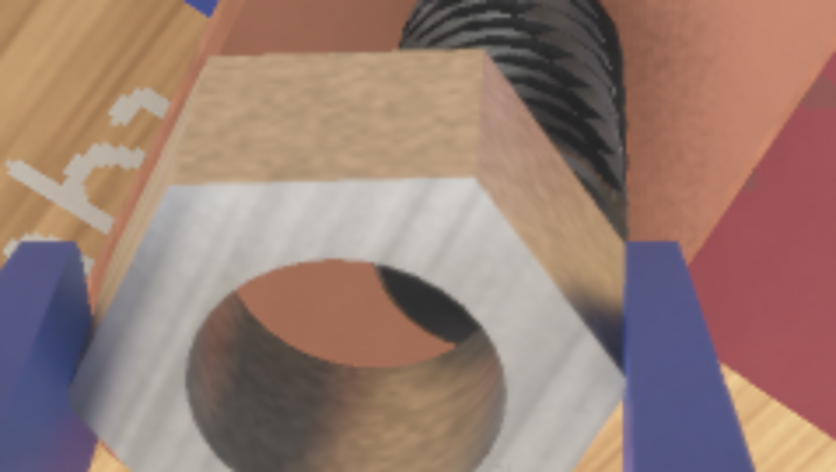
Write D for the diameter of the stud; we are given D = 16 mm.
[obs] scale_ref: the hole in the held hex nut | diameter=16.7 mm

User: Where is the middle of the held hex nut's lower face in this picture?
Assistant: (367, 250)
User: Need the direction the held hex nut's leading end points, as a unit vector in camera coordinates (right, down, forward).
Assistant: [0.00, -0.59, 0.81]
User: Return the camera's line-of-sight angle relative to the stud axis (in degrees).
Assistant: 33.0°
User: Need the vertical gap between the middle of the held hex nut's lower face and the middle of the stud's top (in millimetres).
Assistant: 4 mm
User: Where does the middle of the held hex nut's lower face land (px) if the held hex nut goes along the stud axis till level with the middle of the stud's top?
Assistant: (373, 217)
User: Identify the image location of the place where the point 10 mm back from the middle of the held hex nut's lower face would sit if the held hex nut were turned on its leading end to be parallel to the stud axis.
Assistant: (352, 352)
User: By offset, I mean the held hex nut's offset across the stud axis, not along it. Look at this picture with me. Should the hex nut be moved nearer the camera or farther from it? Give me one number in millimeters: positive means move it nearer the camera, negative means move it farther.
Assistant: -2 mm
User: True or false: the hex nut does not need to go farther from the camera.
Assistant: False
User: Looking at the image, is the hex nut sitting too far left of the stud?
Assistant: Yes
